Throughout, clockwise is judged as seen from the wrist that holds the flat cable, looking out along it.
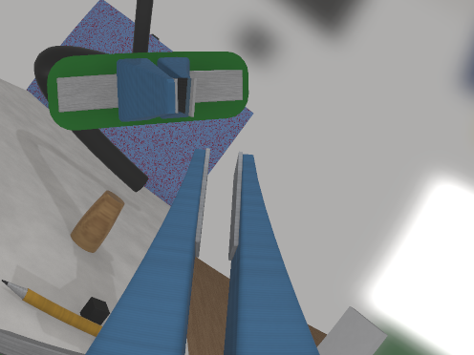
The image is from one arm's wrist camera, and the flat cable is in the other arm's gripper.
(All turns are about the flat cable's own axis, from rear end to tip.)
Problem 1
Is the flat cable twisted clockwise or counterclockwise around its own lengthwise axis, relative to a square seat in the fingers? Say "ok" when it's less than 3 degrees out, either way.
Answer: Counterclockwise
